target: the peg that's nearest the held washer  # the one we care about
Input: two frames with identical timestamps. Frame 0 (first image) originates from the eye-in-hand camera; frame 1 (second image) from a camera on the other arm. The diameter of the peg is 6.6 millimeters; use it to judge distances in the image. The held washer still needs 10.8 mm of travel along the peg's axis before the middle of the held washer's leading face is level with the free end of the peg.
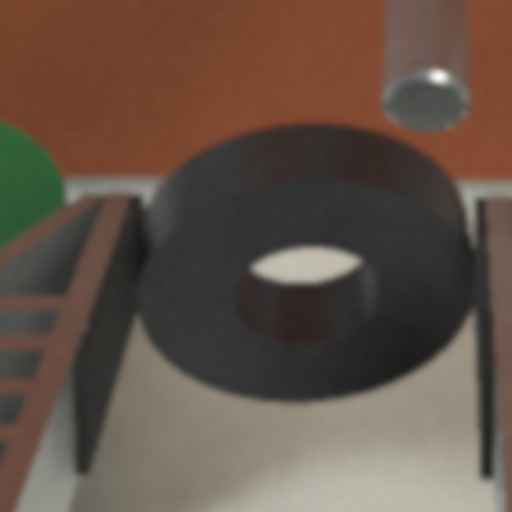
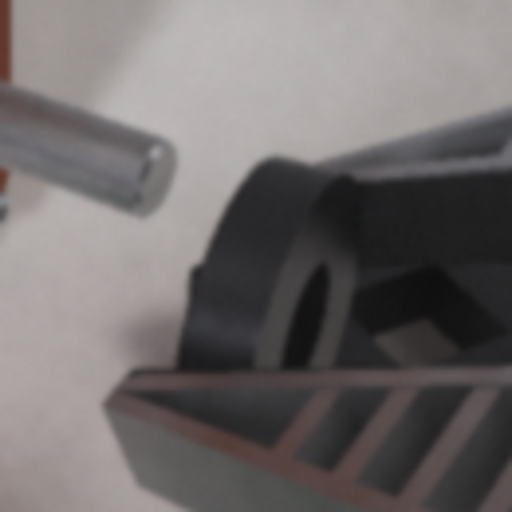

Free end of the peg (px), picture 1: (425, 105)
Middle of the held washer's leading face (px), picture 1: (304, 235)
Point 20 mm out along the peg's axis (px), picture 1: (423, 326)
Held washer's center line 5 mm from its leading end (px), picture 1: (307, 290)
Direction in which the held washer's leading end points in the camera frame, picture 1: [-0.08, -0.60, 0.80]
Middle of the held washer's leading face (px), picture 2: (232, 308)
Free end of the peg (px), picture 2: (159, 181)
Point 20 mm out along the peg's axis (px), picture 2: (401, 268)
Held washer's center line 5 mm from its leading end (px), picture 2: (297, 327)
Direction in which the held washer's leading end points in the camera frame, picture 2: [-0.85, -0.26, 0.47]
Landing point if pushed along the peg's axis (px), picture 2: (103, 259)
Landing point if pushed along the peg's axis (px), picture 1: (311, 121)
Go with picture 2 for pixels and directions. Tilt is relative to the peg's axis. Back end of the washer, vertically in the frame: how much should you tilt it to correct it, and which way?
5°, down
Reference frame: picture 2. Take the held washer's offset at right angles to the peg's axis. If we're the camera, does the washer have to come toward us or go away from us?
away from us
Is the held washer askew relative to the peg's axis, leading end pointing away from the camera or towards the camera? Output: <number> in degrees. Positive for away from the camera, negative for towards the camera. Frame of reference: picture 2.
-3
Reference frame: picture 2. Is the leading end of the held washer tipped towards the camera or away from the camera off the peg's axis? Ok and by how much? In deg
3 degrees towards
